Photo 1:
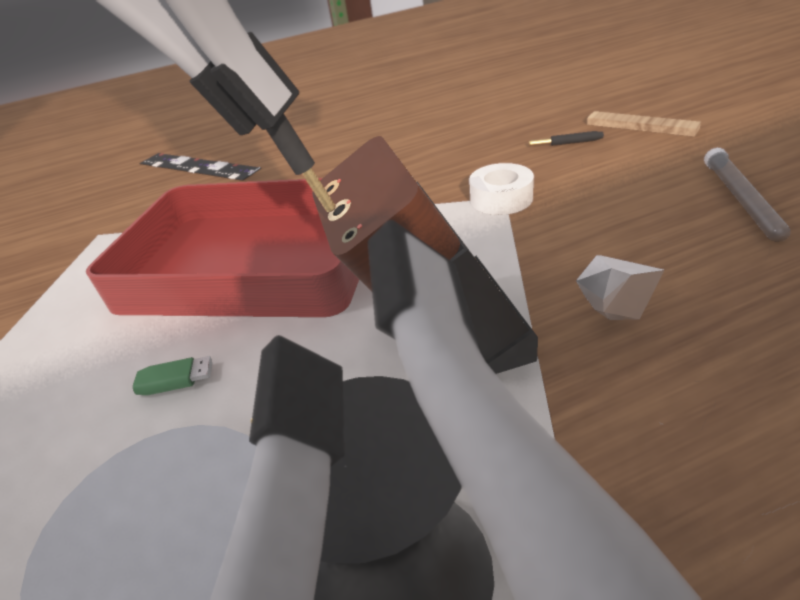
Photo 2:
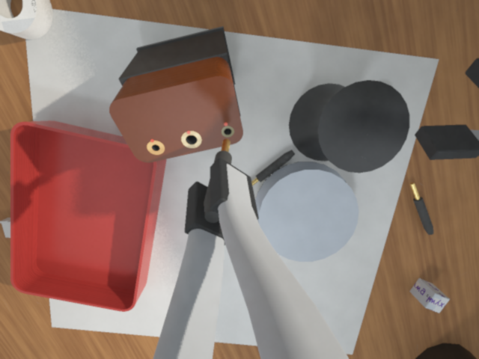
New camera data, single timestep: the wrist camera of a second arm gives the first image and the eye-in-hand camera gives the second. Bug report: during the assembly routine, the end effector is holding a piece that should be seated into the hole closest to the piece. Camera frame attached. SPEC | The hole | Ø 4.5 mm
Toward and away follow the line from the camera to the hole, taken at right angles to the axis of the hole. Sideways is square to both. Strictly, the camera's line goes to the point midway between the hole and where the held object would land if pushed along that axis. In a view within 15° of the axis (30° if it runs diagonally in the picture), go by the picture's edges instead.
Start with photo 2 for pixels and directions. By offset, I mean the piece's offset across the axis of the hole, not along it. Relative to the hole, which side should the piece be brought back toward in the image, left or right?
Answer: Right
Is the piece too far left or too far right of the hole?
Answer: left
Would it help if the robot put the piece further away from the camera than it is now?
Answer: Yes
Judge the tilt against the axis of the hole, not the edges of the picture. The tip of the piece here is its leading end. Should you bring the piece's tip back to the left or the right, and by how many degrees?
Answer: The left, 7°
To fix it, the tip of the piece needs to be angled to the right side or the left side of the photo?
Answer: It needs to be angled to the left side.
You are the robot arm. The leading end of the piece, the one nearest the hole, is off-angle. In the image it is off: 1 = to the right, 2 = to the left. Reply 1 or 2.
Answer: 1
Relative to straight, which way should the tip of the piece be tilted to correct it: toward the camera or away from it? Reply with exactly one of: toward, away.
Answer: toward
